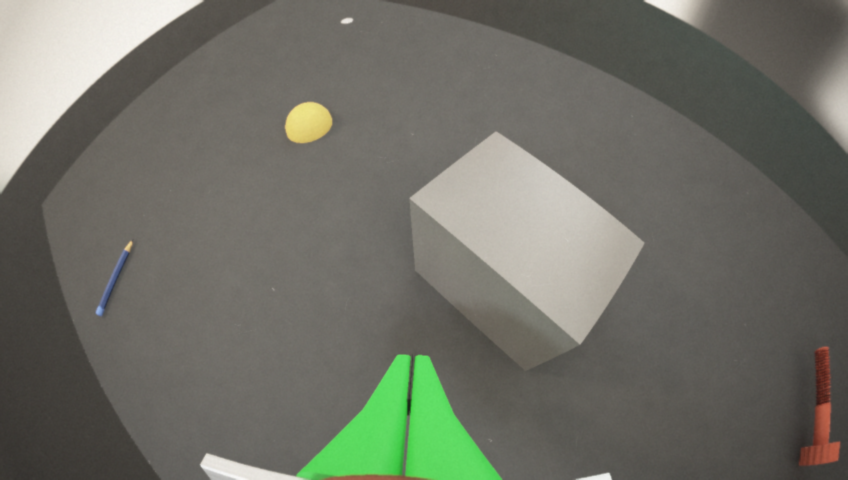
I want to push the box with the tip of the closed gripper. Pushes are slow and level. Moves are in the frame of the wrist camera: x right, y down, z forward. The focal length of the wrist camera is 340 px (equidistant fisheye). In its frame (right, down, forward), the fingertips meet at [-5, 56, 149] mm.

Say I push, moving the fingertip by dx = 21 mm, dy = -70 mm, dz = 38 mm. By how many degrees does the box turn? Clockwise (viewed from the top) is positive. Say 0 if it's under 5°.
22
